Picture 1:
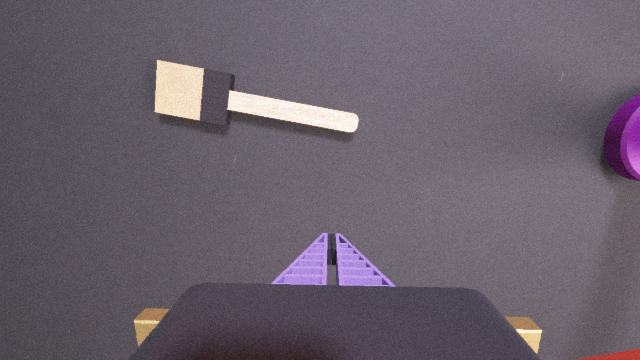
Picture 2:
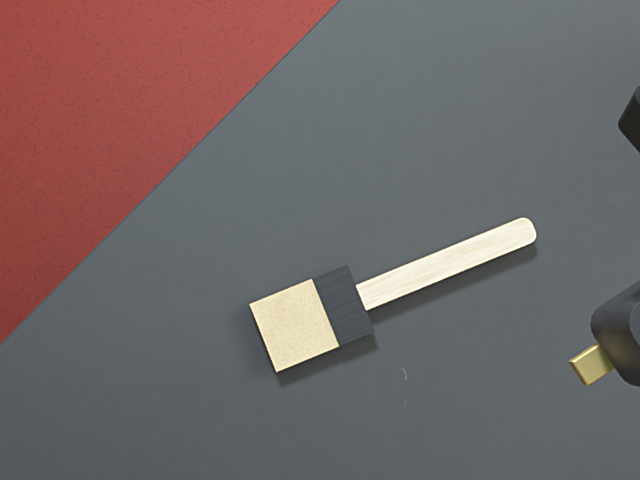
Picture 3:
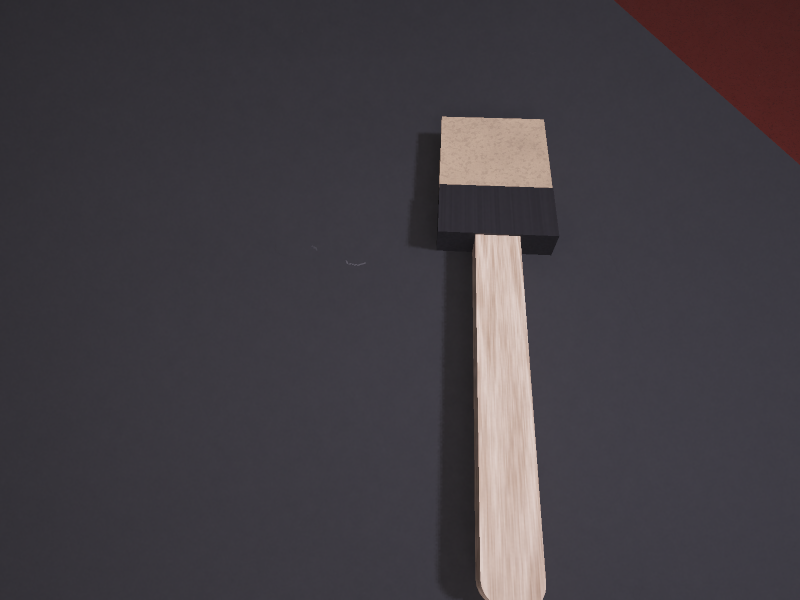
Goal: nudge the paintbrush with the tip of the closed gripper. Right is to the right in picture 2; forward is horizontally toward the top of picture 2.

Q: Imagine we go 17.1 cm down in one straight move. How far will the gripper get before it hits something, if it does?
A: About 16.3 cm
